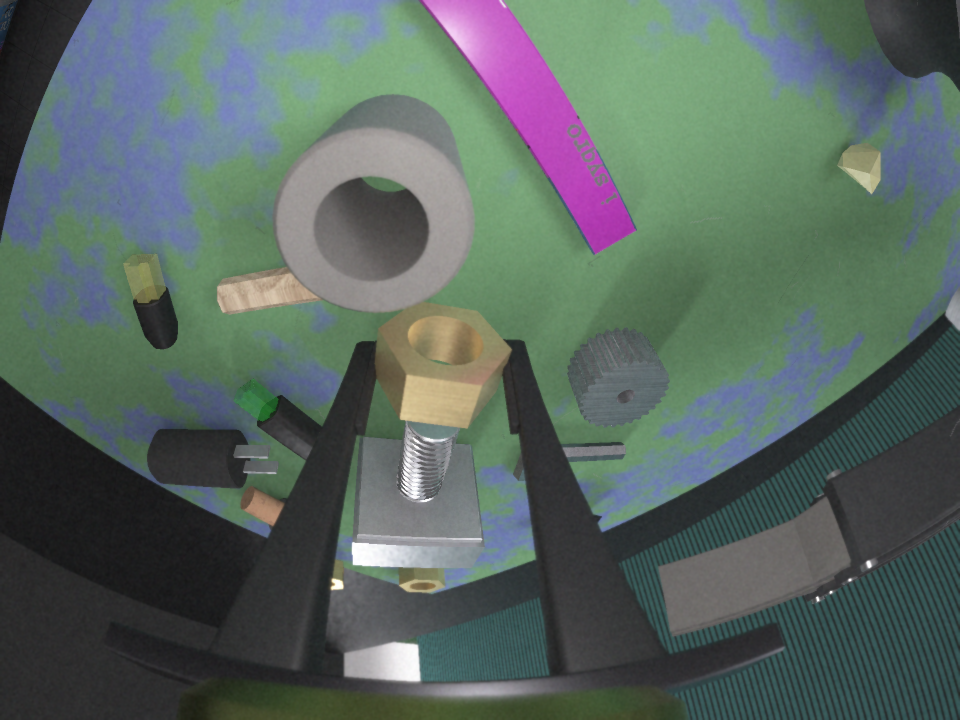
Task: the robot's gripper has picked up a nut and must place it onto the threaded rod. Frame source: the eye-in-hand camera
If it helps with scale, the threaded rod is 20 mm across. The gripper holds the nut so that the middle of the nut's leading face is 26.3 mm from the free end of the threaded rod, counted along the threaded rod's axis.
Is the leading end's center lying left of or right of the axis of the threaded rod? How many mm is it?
left, 2 mm
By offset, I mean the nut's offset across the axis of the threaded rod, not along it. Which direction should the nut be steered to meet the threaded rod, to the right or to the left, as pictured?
It should be steered to the right.
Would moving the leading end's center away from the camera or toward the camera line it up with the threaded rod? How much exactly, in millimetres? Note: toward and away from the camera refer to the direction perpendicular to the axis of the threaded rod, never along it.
away, 9 mm
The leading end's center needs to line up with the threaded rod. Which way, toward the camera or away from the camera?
away
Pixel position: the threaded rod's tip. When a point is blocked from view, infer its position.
[433, 419]
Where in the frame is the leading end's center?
[435, 383]
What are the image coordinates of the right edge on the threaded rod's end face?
[458, 425]
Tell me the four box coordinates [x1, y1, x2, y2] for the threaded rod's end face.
[408, 400, 458, 439]
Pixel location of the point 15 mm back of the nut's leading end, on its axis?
[444, 344]
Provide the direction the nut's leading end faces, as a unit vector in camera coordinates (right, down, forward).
[-0.23, 0.74, 0.63]
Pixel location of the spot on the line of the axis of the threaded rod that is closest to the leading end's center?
[447, 364]
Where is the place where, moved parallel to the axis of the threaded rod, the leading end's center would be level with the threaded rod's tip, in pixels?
[423, 437]
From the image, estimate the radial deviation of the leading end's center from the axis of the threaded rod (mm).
9 mm
